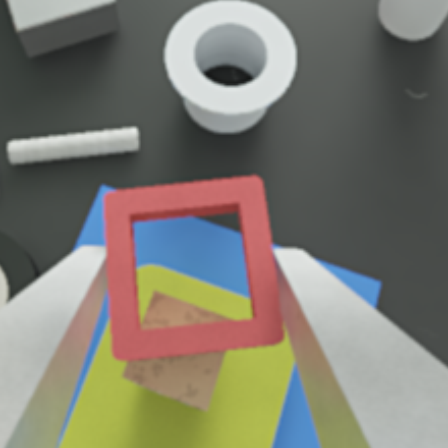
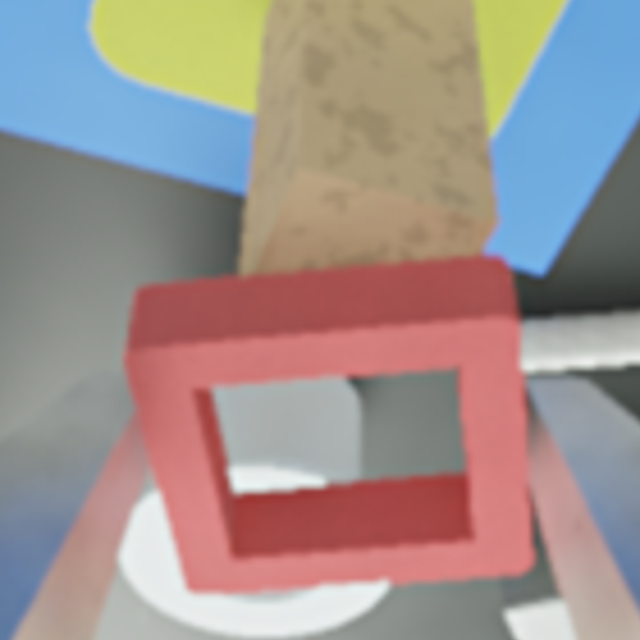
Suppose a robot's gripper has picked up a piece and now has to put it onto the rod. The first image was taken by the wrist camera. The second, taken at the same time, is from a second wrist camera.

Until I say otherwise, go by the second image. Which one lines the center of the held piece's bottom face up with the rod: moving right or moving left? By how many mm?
2.3 mm right
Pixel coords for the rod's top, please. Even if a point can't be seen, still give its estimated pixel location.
x=364, y=268
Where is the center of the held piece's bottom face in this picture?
x=338, y=399
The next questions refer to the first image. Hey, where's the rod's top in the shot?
x=179, y=348
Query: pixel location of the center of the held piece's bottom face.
x=191, y=270
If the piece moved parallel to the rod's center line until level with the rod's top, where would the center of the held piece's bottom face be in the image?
x=191, y=272
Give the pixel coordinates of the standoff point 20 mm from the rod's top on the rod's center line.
x=178, y=337
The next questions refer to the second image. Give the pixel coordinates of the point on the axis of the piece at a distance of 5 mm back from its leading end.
x=339, y=440
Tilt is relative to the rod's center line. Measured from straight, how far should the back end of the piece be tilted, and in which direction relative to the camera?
2.6°, away from the camera
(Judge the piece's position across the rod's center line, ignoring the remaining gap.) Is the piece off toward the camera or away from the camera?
away from the camera
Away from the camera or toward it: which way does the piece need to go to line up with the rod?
toward
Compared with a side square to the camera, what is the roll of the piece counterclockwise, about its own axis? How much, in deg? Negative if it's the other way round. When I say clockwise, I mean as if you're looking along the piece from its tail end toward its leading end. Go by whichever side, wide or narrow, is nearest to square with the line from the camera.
5.3
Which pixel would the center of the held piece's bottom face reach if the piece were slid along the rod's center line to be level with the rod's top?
x=338, y=386
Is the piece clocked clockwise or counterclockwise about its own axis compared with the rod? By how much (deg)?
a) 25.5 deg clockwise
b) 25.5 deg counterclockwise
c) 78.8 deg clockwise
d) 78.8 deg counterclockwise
b
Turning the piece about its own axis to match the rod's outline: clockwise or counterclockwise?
clockwise
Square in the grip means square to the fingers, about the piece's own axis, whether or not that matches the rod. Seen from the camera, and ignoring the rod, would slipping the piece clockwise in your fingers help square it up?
Yes
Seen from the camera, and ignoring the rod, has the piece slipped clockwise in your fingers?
No
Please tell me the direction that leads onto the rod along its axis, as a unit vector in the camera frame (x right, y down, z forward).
[0.02, -0.60, 0.80]
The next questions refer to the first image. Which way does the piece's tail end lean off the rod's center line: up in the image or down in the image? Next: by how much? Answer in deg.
2.6 deg down
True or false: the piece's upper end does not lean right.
true
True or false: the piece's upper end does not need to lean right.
false
